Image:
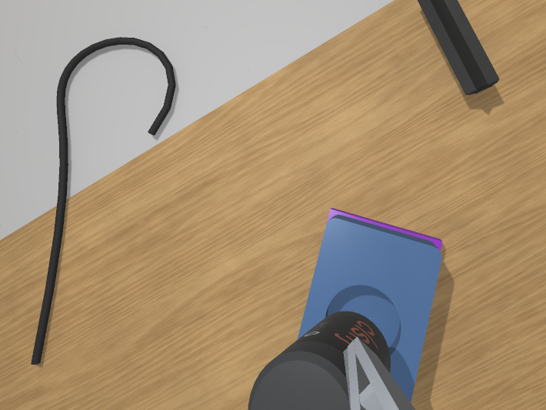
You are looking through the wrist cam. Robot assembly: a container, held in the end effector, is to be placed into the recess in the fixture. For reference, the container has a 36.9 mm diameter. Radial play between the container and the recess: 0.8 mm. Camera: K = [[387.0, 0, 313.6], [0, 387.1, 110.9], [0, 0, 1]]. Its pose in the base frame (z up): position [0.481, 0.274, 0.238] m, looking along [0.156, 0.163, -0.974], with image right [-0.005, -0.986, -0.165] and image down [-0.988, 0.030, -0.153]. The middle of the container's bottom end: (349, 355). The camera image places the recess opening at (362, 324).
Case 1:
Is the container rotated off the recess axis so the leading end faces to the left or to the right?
right

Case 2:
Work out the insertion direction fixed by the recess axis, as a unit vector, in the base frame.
[0.00, 0.00, -1.00]

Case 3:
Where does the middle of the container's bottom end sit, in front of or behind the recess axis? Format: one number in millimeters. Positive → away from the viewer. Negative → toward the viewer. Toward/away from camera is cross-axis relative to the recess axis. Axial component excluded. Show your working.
Leading end at (349, 355), recess at (362, 324)
Gap along the axis ≈ 24.8 mm
Pushed straight in, it lands at (353, 333)
Its miss has a component of 10.3 px away from the viewer
Scale that way ≈ 2.08 px/mm
Offset = 10.3 / 2.08 = 5.0 mm
=> 5.0

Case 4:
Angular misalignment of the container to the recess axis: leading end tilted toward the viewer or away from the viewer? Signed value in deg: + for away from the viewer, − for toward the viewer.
6
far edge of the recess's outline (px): (356, 364)
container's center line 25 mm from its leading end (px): (335, 375)
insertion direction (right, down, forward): [0.17, 0.15, 0.97]
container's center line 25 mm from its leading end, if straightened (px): (344, 385)
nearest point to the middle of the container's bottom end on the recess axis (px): (359, 346)
